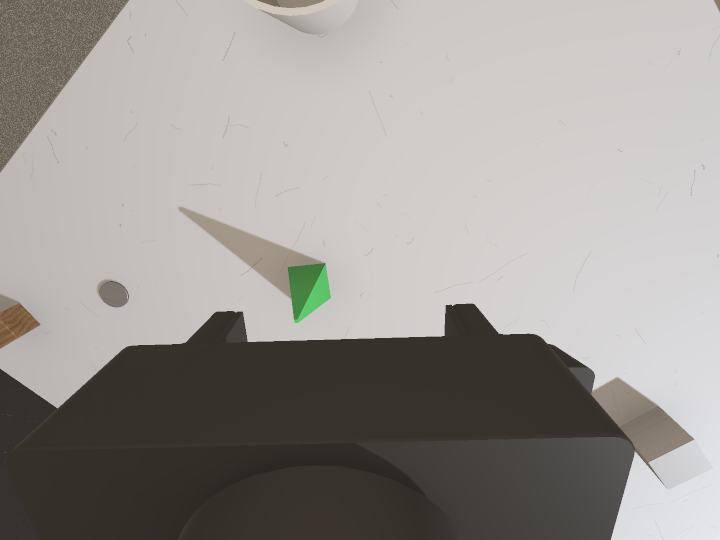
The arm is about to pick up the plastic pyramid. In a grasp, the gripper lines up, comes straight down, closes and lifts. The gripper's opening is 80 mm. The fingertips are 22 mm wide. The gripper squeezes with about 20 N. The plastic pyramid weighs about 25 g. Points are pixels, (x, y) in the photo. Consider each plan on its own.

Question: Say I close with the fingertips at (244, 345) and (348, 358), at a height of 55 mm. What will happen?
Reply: The fingers miss it, and close on air.

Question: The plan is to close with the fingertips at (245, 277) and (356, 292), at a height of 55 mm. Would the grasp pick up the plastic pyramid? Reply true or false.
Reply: false

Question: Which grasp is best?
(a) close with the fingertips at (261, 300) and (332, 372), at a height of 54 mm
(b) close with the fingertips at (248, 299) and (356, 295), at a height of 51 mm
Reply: (b)

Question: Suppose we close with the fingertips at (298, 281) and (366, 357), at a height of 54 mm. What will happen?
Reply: A finger catches its edge, and pushes it aside.

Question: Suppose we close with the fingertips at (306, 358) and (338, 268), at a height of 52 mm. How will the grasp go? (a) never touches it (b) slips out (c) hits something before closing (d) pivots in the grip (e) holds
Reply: b
